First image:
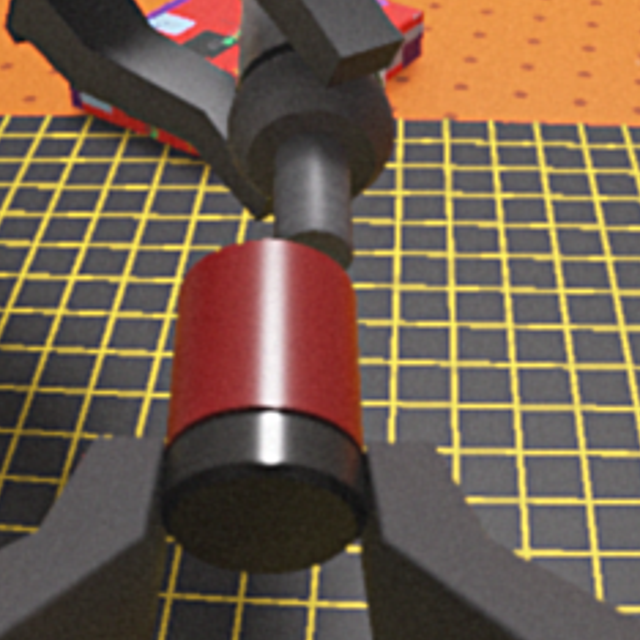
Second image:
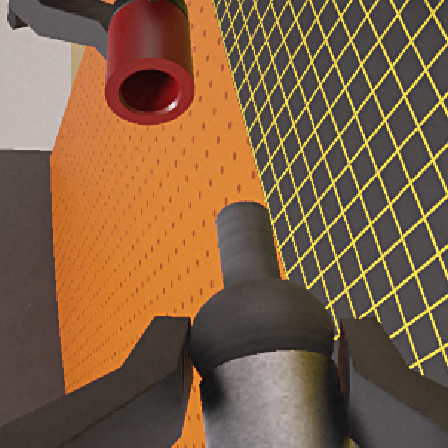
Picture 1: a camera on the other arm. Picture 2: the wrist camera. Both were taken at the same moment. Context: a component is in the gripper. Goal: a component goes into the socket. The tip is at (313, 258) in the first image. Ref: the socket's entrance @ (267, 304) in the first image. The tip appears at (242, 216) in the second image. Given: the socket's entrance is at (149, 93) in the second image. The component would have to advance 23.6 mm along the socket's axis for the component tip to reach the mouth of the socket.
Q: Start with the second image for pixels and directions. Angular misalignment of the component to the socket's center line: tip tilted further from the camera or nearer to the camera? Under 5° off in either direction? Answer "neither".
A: neither
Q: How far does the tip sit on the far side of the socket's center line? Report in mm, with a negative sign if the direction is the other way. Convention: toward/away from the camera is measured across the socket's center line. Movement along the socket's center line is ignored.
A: 10
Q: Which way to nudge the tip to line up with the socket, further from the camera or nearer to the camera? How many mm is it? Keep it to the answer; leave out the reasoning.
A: nearer, 10 mm
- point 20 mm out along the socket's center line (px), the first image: (269, 169)
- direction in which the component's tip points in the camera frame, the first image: [0.01, 0.70, -0.71]
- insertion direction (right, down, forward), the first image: [0.01, 0.70, -0.71]
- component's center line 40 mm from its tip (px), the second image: (277, 432)
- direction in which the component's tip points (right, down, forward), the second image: [-0.17, -0.79, 0.59]
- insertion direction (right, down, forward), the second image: [-0.17, -0.79, 0.59]
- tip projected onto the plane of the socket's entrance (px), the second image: (228, 123)
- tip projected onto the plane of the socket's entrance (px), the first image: (316, 412)
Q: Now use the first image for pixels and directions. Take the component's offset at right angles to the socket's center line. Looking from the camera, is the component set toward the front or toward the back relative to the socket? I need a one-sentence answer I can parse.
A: It is set toward the back.
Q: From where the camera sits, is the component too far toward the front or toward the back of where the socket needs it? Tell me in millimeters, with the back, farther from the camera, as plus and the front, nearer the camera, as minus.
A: +17 mm
